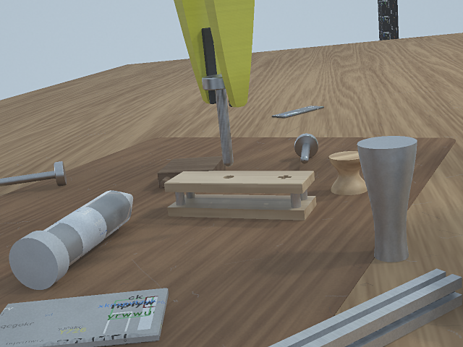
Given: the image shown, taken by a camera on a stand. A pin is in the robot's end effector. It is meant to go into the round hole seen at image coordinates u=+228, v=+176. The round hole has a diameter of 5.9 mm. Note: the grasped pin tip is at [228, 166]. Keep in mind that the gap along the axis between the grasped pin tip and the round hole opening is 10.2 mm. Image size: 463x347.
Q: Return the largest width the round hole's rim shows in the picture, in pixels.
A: 11 px
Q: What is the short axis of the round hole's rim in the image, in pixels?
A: 3 px
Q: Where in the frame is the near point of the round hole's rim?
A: [228, 178]
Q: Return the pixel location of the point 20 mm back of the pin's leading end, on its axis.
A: [224, 126]
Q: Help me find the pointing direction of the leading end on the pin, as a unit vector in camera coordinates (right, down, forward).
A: [0.10, 0.96, 0.25]
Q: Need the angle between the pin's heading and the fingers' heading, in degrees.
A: 0°
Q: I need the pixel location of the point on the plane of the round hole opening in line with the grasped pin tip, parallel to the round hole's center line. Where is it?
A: [230, 186]
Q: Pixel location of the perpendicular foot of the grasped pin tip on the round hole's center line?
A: [226, 158]
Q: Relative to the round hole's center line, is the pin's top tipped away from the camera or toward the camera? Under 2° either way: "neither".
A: neither
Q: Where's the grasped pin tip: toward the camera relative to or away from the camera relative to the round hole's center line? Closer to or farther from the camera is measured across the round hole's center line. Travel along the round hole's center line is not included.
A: Toward
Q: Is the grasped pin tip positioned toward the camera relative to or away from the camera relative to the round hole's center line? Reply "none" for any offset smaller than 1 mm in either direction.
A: Toward
